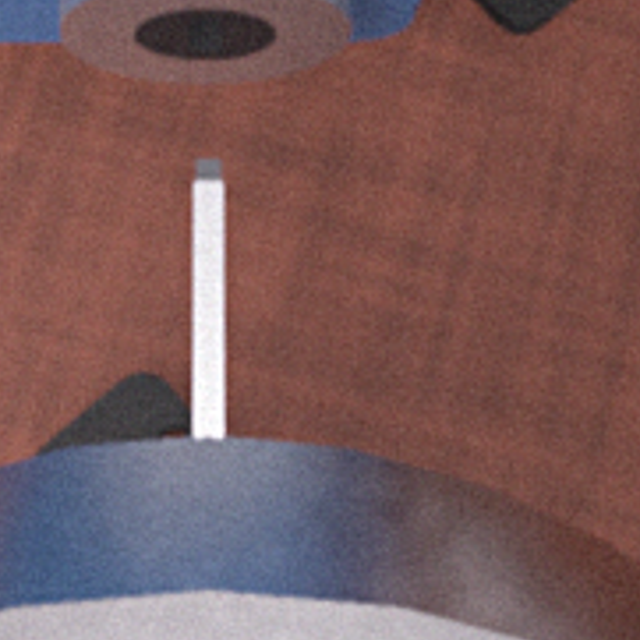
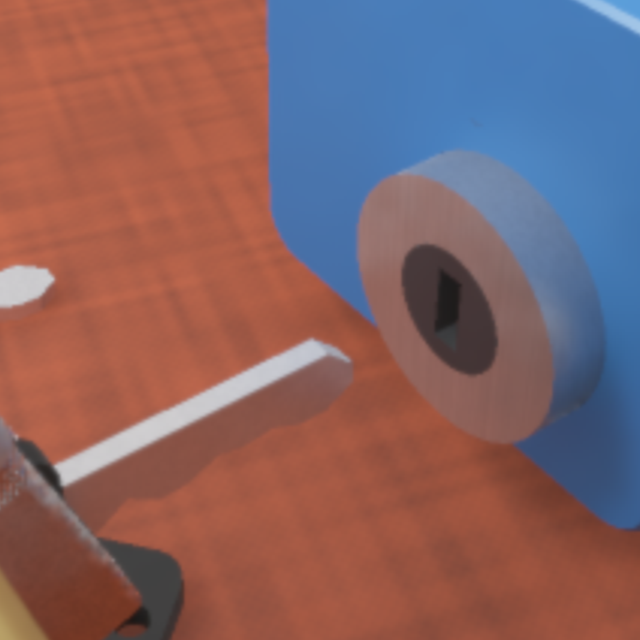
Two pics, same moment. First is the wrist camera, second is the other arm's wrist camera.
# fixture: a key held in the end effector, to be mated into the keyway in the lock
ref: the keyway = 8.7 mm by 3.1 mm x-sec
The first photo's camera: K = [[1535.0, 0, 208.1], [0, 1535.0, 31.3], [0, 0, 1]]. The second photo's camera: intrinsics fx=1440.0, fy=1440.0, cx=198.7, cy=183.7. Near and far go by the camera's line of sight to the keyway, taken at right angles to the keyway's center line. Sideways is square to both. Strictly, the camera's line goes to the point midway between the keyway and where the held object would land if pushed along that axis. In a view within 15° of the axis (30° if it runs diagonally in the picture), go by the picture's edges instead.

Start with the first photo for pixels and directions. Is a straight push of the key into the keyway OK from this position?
Yes. It's lined up and straight, so push it straight in.
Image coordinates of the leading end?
(208, 163)
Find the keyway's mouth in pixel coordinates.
(205, 35)
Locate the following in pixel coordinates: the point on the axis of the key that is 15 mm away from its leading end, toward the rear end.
(208, 321)
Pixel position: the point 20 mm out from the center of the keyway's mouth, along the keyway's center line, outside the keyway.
(206, 235)
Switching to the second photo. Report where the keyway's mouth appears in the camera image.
(447, 309)
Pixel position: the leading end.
(344, 365)
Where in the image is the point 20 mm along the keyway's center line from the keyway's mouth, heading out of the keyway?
(283, 394)
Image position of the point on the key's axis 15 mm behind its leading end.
(212, 432)
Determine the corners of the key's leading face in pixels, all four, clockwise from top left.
(337, 348), (353, 363), (352, 381), (336, 367)
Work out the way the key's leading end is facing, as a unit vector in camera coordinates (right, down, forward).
[0.84, -0.35, 0.42]
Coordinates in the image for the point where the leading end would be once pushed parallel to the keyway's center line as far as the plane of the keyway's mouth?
(449, 311)
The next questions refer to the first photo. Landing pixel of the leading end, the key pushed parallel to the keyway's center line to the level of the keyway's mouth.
(208, 35)
